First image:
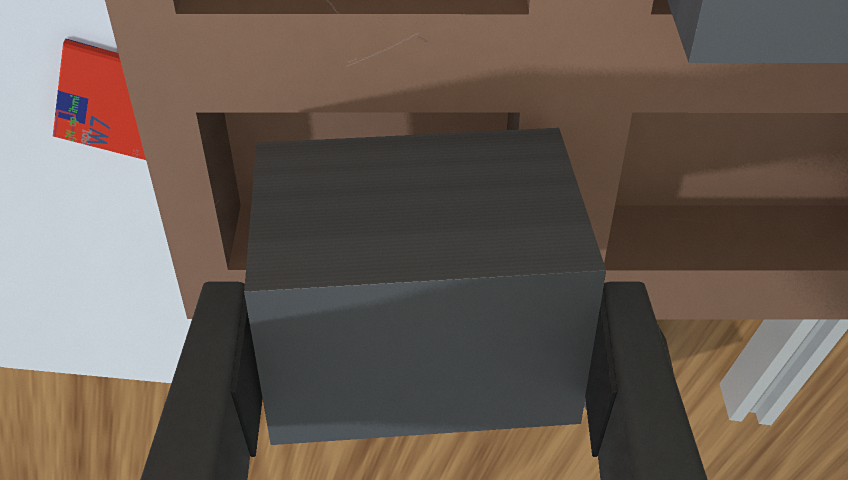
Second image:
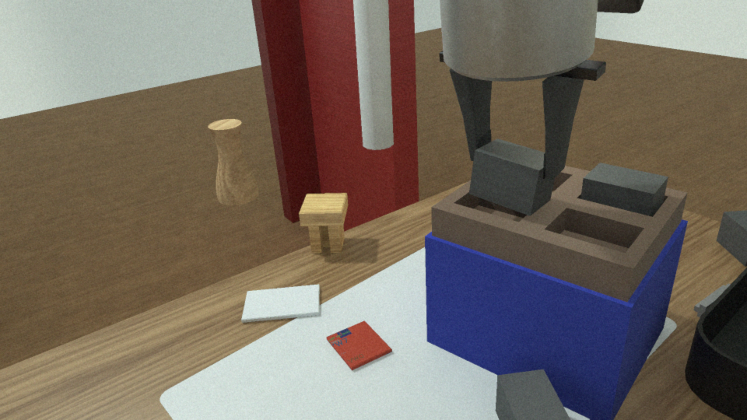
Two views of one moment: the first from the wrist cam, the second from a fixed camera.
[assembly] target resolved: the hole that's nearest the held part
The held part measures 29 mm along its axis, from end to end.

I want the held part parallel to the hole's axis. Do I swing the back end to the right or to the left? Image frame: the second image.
left
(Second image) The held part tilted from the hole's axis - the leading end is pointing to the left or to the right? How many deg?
left, 6 deg
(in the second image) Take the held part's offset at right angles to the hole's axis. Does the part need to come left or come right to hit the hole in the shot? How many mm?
Left, 7.0 mm
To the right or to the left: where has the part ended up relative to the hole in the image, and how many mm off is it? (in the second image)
To the right, 7.0 mm
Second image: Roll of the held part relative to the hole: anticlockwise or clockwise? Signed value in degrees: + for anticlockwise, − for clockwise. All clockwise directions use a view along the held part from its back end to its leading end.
0
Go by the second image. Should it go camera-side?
No.
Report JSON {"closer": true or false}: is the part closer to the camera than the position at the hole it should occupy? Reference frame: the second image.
{"closer": true}
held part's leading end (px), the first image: (410, 214)
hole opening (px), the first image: (362, 197)
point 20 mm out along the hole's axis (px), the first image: (356, 296)
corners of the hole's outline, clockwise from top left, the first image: (195, 112), (520, 112), (506, 270), (227, 270)
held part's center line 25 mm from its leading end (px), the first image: (424, 340)
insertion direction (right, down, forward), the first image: [0.00, -0.70, 0.71]
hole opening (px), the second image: (497, 202)
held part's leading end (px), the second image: (509, 197)
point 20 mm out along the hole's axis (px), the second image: (499, 173)
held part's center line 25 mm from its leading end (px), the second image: (515, 159)
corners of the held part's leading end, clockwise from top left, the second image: (468, 193), (490, 180), (550, 200), (530, 216)
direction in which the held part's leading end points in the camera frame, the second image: [-0.04, 0.88, 0.47]
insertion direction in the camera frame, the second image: [0.06, 0.88, 0.46]
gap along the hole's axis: 0.0050 m
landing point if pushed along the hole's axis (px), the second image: (509, 204)
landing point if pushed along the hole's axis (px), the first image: (410, 191)
